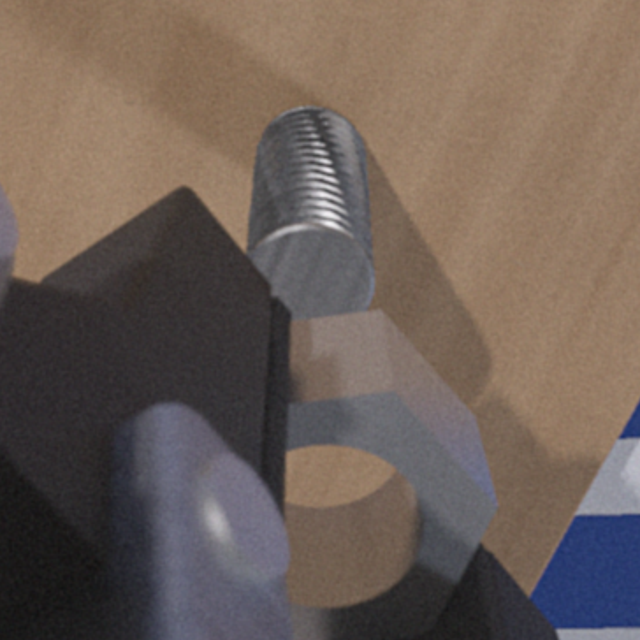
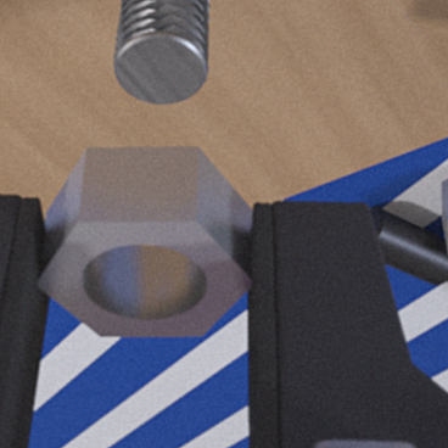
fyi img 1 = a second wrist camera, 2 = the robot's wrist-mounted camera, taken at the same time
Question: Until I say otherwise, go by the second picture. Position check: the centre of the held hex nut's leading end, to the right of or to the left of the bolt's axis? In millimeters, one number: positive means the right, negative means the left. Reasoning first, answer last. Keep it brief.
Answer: Leading end at (149,208), bolt at (160,72)
Gap along the axis ≈ 18.9 mm
Pushed straight on, it lands at (159,65)
Its miss has a component of 1.3 px to the left
Scale that way ≈ 9.75 px/mm
Offset = 1.3 / 9.75 = 0.1 mm
Final answer: -0.1
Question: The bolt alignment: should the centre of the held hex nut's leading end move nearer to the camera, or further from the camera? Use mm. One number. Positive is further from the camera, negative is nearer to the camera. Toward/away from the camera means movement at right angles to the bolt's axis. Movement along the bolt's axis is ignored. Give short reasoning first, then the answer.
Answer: The second picture: leading end at (149,208), bolt at (160,72)
The first picture: leading end at (320,433), bolt at (308,284)
Let g be the gap along the axis, d the offset away from the second picture's camera, and s the offset to the right in the second picture
s ≈ -0.1 mm
In the second picture it looks 12.0 mm out along the axis: 0.67 g + 0.74 d = 12.0
In the first picture it looks 0.8 mm across the axis (right is positive): -0.85 d + 0.53 s = 0.8
Solving: g = 19.0 mm, d = -1.0 mm
Final answer: 1.0
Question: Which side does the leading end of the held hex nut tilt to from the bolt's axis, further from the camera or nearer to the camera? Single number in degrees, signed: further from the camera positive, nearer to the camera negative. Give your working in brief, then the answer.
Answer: If it were straight, the held hex nut would be seen about 51° from end-on
It's seen about 49° from end-on
Its back end leans 51 - 49 = 2° nearer to the camera, so its leading end points further from the camera
Final answer: 2
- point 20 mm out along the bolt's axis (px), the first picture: (306,453)
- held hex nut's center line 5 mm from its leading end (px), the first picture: (323,487)
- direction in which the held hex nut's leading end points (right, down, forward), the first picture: [0.01, -0.34, 0.94]
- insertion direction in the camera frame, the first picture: [0.04, -0.35, 0.94]
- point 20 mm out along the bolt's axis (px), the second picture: (149,224)
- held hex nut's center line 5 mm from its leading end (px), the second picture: (146,251)
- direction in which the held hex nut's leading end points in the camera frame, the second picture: [0.03, -0.78, 0.62]
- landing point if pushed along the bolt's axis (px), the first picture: (319,277)
